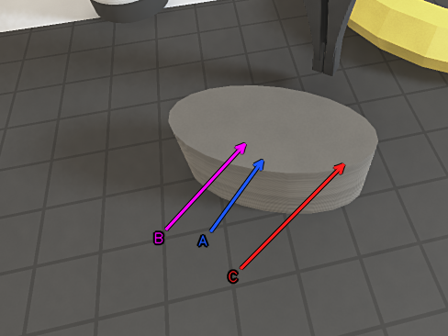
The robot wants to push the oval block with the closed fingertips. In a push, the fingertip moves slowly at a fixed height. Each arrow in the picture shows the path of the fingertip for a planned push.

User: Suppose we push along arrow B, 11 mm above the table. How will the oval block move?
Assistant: It slides, and turns clockwise by about 25° (seen from above).
